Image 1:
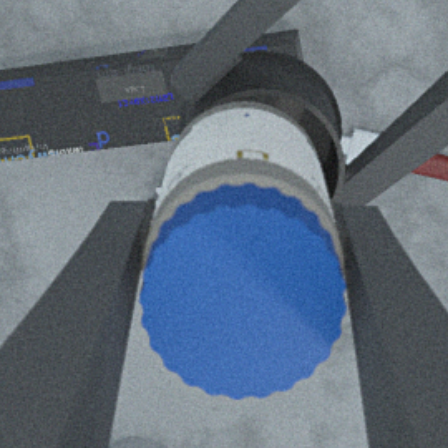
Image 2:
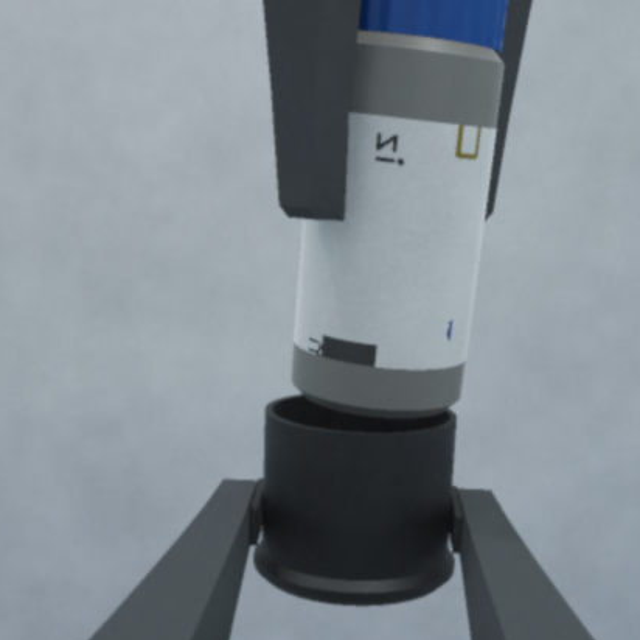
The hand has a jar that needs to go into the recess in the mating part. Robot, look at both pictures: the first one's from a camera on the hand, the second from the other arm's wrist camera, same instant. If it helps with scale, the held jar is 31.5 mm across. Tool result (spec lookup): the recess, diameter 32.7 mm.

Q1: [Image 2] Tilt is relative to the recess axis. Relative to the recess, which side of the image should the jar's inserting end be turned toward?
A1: Right

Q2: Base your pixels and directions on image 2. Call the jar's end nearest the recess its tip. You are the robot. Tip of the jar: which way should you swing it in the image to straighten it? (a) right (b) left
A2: a

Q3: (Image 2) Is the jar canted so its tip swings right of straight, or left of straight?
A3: Left

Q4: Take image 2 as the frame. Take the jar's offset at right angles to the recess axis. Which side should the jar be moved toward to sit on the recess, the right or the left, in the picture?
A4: left

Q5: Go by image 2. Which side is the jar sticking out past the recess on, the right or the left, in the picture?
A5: right

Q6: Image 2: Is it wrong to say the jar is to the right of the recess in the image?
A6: No

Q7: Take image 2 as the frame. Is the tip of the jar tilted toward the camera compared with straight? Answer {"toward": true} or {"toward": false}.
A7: {"toward": false}

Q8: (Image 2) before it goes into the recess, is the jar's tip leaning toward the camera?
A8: no

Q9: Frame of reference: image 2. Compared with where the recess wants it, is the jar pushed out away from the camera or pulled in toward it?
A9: Pushed out
